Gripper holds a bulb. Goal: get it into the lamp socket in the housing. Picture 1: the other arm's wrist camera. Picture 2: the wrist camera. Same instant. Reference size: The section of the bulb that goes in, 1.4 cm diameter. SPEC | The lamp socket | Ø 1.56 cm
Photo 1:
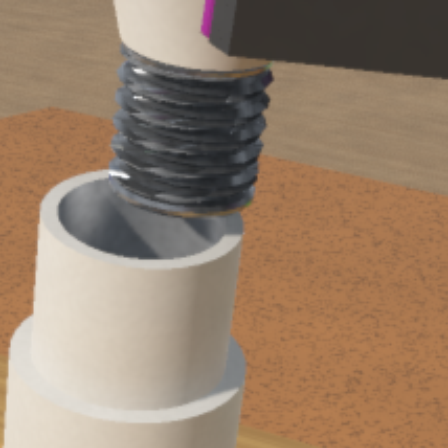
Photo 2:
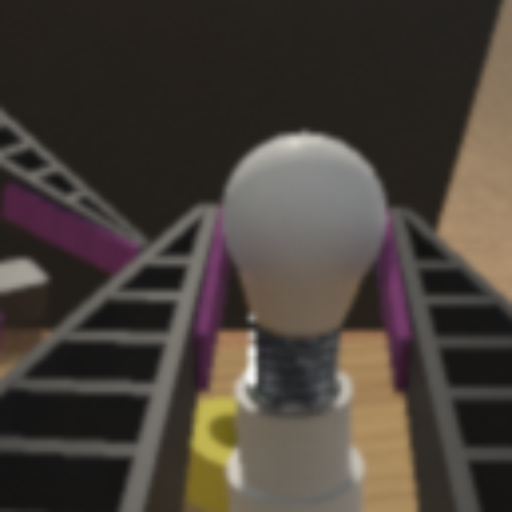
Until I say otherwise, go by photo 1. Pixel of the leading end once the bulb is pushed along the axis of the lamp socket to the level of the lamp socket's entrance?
(178, 210)
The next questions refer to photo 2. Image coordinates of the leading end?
(292, 389)
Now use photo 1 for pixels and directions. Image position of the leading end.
(180, 190)
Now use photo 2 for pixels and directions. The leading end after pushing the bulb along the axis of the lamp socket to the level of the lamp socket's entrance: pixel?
(293, 400)
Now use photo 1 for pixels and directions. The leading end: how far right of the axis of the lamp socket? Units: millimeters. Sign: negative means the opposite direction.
3.3
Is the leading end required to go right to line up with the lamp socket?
No
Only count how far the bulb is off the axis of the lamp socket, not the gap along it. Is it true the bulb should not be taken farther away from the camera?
Yes
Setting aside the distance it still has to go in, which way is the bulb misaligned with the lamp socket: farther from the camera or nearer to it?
Farther
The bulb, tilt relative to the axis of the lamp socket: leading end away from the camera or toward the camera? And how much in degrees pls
5.3° toward
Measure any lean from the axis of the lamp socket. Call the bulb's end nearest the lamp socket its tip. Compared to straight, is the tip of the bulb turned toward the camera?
Yes
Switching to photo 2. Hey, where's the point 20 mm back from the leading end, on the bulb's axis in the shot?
(300, 274)
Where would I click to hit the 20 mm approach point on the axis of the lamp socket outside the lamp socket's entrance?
(291, 272)
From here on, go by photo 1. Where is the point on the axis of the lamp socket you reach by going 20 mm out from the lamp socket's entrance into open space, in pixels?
(163, 10)
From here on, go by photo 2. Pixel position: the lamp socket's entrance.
(293, 388)
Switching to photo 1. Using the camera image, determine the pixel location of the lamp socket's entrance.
(142, 217)
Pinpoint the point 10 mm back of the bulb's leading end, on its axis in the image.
(193, 86)
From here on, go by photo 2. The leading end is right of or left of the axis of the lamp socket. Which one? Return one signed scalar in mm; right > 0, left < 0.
-0.1
